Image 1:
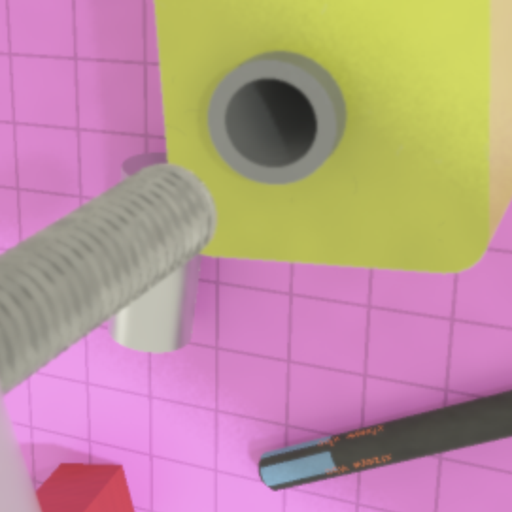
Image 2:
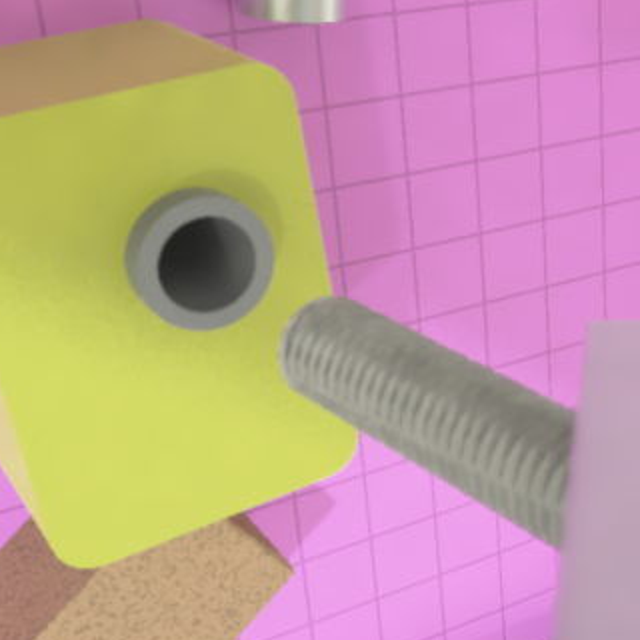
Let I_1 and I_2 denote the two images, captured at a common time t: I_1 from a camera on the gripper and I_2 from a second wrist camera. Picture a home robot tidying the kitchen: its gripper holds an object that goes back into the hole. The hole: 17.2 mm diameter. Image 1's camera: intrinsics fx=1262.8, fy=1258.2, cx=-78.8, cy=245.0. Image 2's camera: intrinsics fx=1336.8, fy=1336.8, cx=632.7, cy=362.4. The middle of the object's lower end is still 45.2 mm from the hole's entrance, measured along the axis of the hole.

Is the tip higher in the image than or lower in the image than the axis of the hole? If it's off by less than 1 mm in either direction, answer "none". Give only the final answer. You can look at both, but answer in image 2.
none

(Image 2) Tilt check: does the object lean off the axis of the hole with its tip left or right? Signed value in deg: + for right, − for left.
-7

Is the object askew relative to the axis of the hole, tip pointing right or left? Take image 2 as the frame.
left

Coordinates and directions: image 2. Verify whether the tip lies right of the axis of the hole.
yes
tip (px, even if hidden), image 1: x=172, y=209
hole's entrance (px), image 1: x=270, y=123
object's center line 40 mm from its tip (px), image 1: x=28, y=305
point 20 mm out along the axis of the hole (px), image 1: x=233, y=157
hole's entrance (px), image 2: x=207, y=265
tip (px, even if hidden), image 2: x=324, y=345
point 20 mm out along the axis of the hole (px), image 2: x=252, y=299
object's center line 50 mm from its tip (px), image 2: x=541, y=465
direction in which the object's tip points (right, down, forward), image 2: [-0.68, -0.30, 0.67]
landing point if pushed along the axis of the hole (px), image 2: x=213, y=260
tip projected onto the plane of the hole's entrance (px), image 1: x=264, y=125

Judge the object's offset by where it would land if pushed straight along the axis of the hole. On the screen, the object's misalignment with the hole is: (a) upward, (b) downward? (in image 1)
(b) downward

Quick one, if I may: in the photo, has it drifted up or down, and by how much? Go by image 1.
Down, 1 mm
